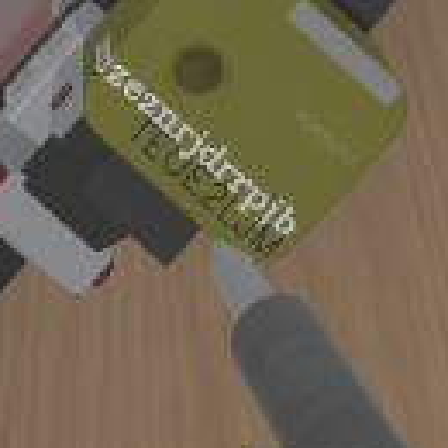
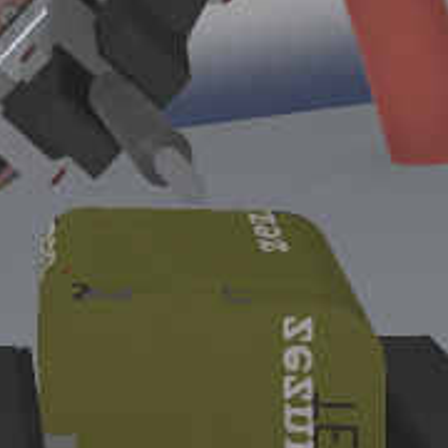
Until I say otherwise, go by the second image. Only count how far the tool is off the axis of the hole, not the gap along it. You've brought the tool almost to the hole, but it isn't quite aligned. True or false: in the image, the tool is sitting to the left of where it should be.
False
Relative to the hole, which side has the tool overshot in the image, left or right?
Right
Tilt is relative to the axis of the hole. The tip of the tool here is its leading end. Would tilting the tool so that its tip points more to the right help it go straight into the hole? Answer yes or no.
no
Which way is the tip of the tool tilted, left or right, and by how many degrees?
Right, 10 degrees
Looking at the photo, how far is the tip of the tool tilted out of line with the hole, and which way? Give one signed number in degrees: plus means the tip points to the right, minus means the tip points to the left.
10°
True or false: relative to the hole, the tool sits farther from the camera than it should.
True
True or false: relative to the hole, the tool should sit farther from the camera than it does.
False
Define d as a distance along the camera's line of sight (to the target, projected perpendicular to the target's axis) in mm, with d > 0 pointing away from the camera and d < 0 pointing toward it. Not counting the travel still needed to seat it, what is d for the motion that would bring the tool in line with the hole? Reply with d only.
-5.5
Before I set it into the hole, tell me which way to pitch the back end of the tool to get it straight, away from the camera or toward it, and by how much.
Toward the camera by 6°
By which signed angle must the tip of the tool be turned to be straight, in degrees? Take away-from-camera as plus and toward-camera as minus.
+6°
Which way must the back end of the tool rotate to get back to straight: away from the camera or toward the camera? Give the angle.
Toward the camera, 6°
